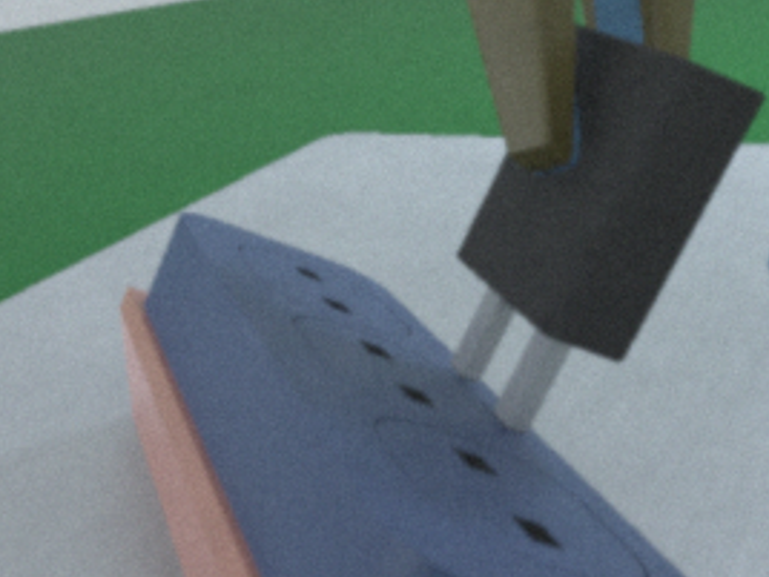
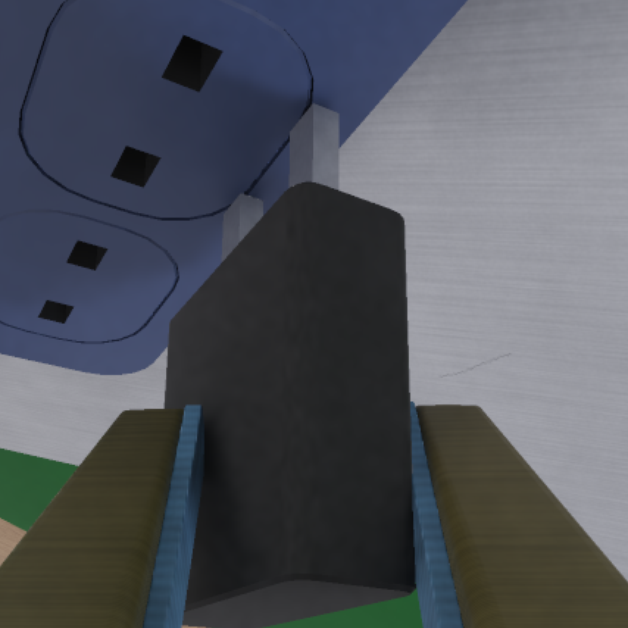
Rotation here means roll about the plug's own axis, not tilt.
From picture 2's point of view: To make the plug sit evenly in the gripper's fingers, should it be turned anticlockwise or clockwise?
anticlockwise
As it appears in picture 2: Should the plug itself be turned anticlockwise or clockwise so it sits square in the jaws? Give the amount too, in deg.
29.9° anticlockwise
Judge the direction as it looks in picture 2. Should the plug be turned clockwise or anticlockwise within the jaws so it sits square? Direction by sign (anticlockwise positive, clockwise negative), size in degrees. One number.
+29.9
